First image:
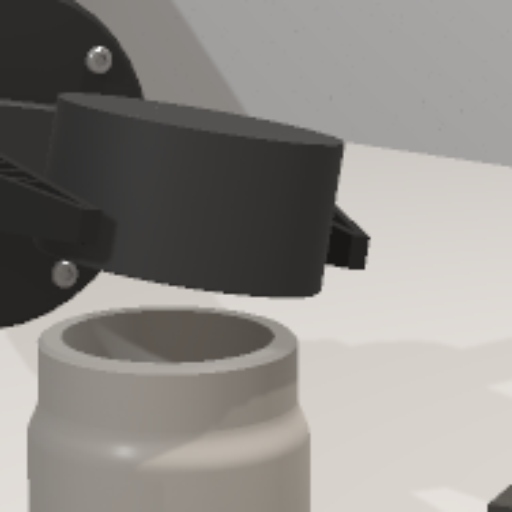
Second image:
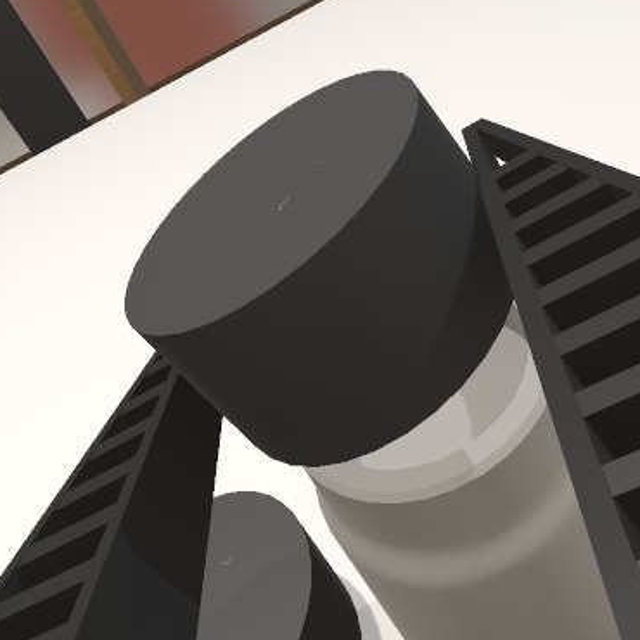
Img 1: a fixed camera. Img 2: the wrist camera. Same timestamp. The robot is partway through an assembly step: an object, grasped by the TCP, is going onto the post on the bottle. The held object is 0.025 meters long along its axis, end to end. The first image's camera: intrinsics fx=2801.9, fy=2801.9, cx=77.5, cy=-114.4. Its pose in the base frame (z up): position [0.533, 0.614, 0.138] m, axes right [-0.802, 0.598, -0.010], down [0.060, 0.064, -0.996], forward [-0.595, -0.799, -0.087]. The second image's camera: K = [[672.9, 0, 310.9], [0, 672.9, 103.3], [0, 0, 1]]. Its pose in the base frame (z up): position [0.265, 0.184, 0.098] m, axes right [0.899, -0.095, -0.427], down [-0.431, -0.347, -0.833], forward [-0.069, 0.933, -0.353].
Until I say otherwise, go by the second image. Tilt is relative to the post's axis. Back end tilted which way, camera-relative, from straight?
Away from the camera.

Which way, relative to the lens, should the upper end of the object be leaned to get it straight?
Toward the lens

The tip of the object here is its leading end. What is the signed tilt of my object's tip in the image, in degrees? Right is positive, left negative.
10.4°

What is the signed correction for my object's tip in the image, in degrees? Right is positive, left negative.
-10.4°

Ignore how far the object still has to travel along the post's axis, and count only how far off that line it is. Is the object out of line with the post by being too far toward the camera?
No

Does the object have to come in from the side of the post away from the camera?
Yes

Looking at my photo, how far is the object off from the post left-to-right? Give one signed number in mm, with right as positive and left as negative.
-1.7 mm

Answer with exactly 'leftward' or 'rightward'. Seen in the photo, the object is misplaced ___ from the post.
leftward

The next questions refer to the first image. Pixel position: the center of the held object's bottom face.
[177, 267]

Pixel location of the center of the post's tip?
[167, 335]

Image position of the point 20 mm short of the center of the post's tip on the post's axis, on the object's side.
[166, 214]

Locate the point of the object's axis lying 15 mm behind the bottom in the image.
[191, 176]

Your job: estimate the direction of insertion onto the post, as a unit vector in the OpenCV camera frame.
[0.01, 1.00, 0.09]

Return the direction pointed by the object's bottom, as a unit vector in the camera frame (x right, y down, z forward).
[-0.16, 0.99, 0.00]

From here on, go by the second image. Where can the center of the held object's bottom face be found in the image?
[369, 307]

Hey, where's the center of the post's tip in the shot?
[410, 359]

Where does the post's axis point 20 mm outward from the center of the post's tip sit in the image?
[356, 257]

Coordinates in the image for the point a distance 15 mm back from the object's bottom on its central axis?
[307, 235]

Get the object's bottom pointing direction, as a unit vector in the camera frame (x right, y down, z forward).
[0.59, 0.75, 0.30]

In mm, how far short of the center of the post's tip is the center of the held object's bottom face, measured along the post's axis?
11.2 mm

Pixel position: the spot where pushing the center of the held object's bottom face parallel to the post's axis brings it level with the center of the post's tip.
[399, 361]

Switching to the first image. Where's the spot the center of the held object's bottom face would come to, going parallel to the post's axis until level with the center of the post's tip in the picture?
[177, 334]
